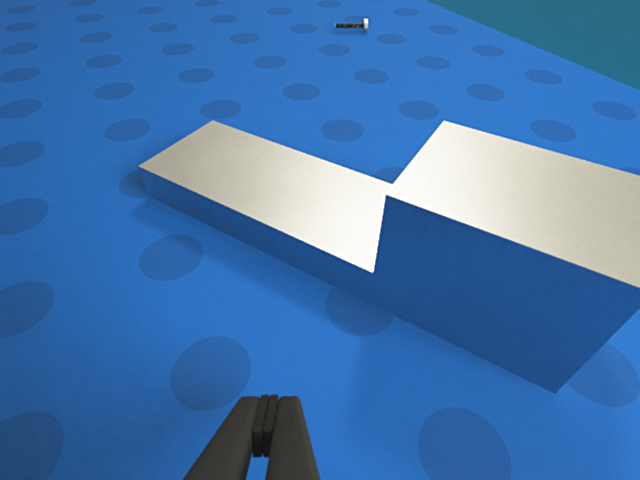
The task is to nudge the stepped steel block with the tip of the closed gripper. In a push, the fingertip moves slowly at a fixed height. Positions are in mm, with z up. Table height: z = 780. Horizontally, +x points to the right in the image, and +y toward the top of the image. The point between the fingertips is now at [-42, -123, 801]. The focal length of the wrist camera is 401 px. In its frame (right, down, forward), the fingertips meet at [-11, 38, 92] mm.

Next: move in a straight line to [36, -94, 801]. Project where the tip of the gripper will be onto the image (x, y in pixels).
[554, 303]

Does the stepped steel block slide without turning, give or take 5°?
No
